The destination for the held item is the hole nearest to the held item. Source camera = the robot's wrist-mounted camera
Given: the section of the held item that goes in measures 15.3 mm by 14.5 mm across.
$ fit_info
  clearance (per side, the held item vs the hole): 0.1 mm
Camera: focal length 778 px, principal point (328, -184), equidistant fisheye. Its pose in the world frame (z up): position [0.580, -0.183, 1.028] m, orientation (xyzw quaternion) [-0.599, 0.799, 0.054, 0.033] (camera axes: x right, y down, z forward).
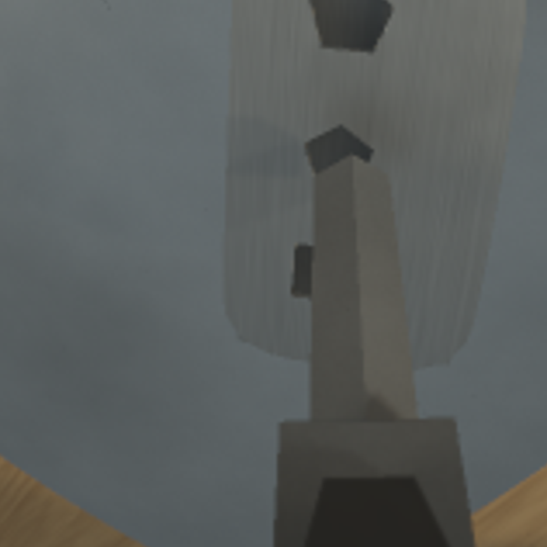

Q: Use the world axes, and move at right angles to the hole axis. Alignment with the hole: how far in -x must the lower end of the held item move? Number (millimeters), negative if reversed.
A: -1.1
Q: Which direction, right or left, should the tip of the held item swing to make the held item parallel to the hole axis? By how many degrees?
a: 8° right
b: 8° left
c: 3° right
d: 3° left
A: a
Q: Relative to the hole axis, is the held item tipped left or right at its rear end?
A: right
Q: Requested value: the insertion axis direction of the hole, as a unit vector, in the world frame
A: [0.00, 0.00, -1.00]
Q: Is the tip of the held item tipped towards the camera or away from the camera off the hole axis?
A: towards
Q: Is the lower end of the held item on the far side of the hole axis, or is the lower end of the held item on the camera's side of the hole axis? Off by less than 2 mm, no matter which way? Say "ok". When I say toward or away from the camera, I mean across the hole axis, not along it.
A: ok
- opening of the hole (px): (338, 157)
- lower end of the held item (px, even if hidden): (351, 181)
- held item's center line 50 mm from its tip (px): (360, 366)
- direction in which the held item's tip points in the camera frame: [0.00, -0.19, 0.98]
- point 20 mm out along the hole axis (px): (327, 202)
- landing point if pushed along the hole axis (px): (356, 157)
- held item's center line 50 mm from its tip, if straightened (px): (320, 335)
